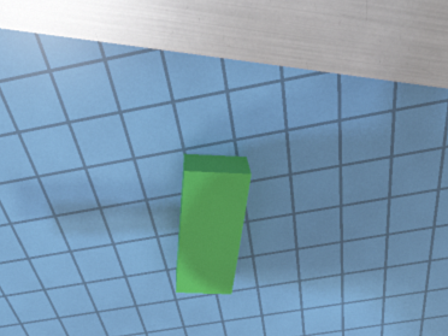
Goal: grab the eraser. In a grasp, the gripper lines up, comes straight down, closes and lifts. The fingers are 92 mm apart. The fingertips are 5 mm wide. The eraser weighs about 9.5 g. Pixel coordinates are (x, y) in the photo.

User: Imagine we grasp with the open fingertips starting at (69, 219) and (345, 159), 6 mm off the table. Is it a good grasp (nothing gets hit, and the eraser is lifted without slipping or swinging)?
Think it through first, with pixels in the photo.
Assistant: Way in: clear.
The fingers overlap it by 5 mm from their tips.
Width at the pads: 21 mm
Once gripped, the pads press on it about 10° from head-on.
Weight: about 9.5 g
Center of mass: (209, 228), 17 mm horizontally from the middle of where it's gripped
The pads can hold that.
Answer: Yes.
